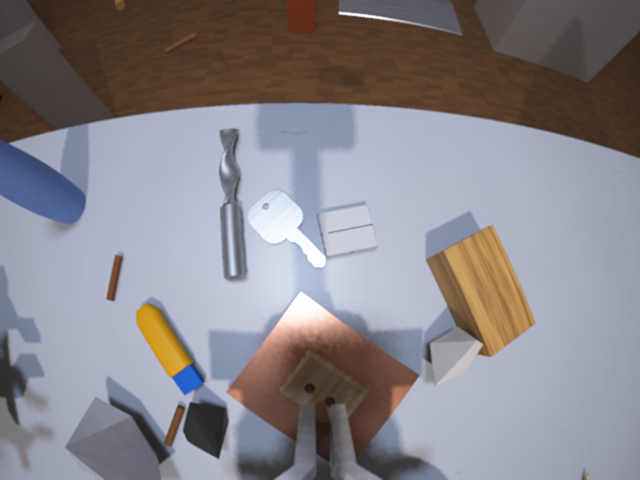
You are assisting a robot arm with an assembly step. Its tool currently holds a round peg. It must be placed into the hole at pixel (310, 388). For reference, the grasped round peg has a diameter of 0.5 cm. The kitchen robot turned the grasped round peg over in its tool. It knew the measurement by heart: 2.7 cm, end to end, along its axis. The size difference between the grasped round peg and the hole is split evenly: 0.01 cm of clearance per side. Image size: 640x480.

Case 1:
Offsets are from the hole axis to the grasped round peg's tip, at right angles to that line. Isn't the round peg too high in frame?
No
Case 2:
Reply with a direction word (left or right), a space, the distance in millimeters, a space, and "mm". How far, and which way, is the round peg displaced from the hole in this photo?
right 4.1 mm
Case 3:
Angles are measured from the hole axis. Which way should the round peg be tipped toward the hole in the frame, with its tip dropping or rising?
rising
